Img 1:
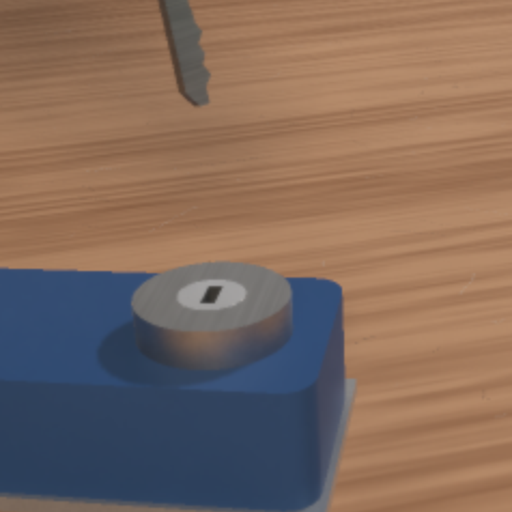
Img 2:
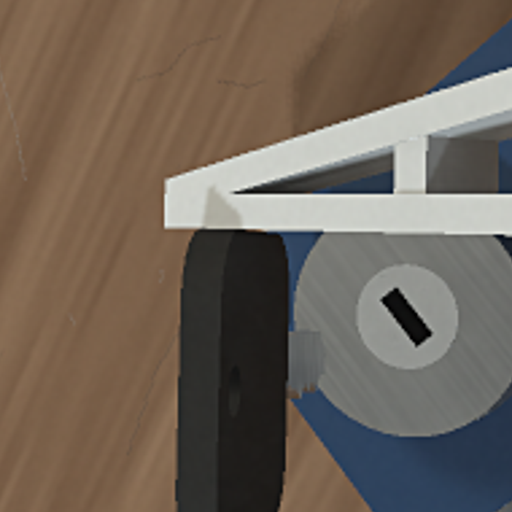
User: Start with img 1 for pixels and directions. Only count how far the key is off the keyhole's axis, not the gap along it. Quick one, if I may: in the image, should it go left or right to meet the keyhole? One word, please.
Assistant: left
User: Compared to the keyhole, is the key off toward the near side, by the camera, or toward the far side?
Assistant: Toward the far side, 2.5 mm.
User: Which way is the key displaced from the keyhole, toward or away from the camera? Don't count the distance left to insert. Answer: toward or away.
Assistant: away
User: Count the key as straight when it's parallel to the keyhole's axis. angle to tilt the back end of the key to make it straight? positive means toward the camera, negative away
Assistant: +6°
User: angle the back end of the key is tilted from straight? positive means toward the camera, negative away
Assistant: -6°
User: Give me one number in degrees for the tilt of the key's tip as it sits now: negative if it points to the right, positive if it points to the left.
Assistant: -8°
